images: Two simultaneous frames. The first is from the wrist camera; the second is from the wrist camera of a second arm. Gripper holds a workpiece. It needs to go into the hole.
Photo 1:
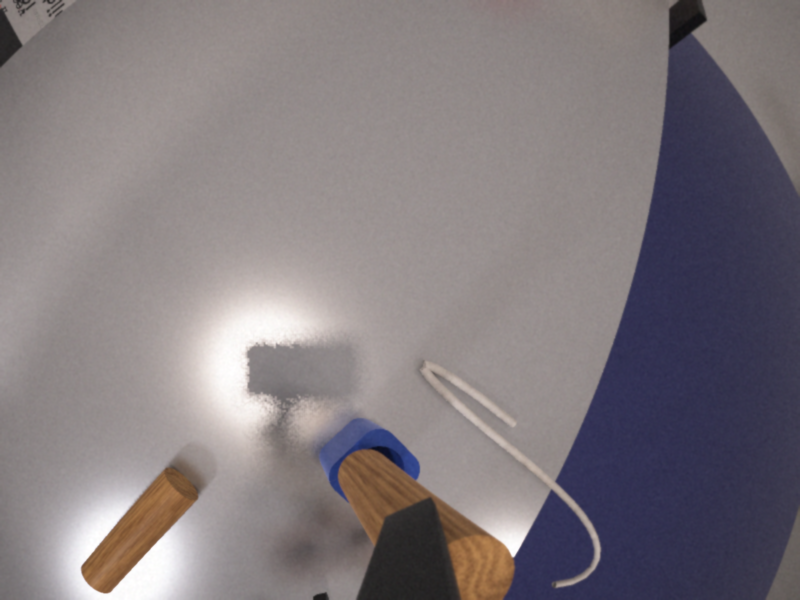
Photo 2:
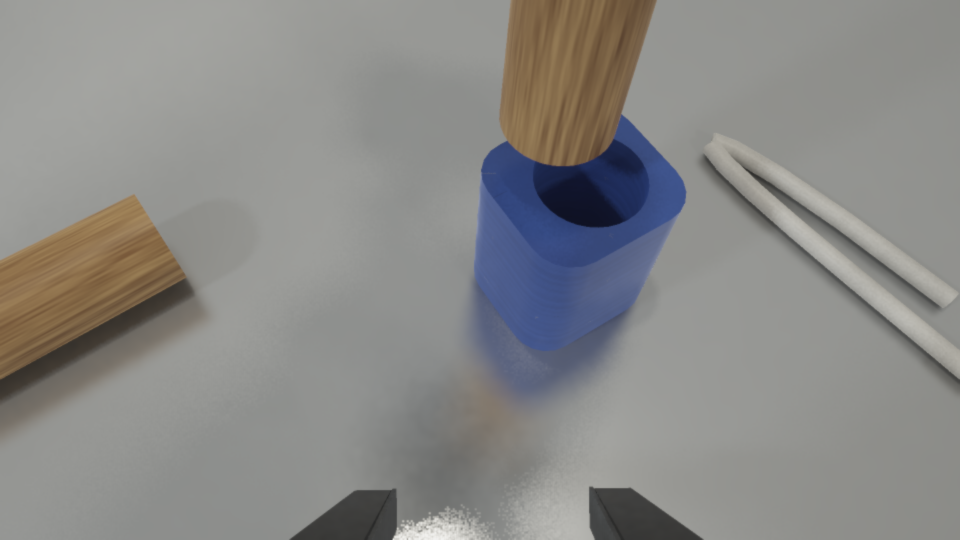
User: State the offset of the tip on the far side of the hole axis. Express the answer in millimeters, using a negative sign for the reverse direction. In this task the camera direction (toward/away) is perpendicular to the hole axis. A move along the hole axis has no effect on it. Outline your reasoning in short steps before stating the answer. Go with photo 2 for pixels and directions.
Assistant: Photo 2: tip at (557, 119), hole at (591, 178)
Photo 1: tip at (365, 475), hole at (378, 471)
Let g be the gap along the axis, d the offset away from photo 2's camera, and s the offset to the right in photo 2
s ≈ -11.5 mm
In photo 2 it looks 11.5 mm out along the axis: 0.62 g + 0.79 d + 0.04 s = 11.5
In photo 1 it looks -3.4 mm out along the axis: 0.35 g - 0.64 d + 0.68 s = -3.4
Solving: g = 16.6 mm, d = 2.1 mm
Final answer: +2.1
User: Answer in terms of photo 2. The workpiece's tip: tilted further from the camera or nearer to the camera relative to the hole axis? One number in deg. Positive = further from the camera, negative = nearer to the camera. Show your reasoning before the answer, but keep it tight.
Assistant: If it were straight, the workpiece would be seen about 42° from end-on
It's seen about 42° from end-on
Its tail end leans 42 - 42 = 0°
Final answer: 0
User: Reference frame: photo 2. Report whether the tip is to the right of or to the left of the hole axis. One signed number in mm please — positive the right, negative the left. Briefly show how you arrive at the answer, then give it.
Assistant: Tip at (557, 119), hole at (591, 178)
Gap along the axis ≈ 16.6 mm
Pushed straight in, it lands at (549, 161)
Its miss has a component of 44.7 px to the left
Scale that way ≈ 3.87 px/mm
Offset = 44.7 / 3.87 = 11.6 mm
Final answer: -11.6
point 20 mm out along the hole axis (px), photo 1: (388, 481)
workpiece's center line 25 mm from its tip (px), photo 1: (377, 489)
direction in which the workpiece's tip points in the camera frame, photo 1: [-0.30, 0.17, 0.94]
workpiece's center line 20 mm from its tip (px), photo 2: (570, 57)
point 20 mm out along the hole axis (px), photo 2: (606, 127)
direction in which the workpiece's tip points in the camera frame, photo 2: [-0.04, 0.49, 0.87]
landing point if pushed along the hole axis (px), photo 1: (358, 467)
